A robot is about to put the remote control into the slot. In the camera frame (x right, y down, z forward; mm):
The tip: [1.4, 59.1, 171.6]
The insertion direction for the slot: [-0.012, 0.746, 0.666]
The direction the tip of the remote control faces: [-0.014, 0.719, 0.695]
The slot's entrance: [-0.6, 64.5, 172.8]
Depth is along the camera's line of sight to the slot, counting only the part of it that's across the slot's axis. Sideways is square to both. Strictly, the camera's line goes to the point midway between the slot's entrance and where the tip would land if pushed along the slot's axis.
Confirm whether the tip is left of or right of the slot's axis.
right
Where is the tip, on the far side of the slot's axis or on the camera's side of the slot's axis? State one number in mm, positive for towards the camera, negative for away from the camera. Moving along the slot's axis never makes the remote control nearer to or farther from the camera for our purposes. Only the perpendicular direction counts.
-3
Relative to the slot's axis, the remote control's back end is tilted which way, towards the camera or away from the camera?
towards
